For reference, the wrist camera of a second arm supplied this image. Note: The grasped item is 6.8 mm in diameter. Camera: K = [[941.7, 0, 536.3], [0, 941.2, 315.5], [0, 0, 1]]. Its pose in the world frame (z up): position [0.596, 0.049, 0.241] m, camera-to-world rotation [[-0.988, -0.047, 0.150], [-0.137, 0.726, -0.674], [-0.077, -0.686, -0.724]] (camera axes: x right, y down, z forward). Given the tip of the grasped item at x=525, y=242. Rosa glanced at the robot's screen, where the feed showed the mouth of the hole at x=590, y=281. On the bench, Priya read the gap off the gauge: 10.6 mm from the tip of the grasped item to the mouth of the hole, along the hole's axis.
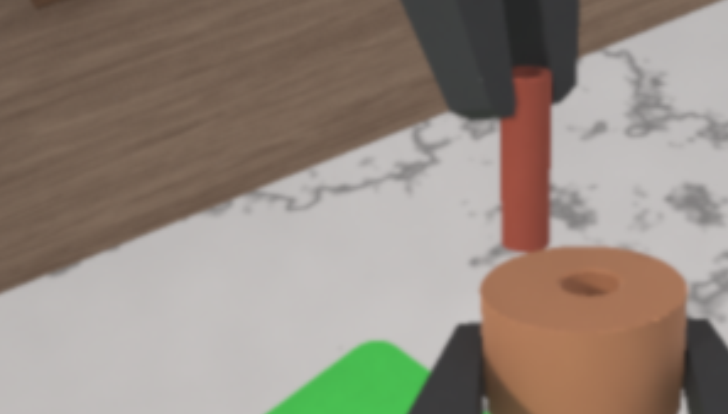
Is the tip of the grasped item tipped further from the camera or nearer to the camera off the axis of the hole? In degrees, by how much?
2° further
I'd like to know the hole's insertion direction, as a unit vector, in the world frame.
[0.00, 0.34, -0.94]
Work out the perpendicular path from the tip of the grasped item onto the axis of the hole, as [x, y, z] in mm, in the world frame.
[-7.9, -10.2, -3.7]
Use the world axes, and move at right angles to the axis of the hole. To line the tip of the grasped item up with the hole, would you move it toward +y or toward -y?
-y
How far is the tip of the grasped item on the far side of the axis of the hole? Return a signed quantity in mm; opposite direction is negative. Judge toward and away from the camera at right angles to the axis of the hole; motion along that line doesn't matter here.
-9.6
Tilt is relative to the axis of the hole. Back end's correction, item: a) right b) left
b
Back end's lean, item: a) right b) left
a
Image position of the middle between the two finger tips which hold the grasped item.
x=516, y=111
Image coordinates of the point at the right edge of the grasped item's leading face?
x=549, y=242
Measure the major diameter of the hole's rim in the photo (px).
60
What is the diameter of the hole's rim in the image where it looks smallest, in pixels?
25
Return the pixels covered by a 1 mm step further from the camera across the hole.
2.7
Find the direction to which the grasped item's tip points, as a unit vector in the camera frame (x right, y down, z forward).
[-0.01, 0.88, 0.48]
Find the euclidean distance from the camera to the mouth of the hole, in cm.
14.5 cm
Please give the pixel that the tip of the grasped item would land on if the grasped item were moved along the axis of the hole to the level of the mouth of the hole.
x=527, y=310
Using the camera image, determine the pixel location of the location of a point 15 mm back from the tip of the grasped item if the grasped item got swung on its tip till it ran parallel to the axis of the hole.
x=522, y=137
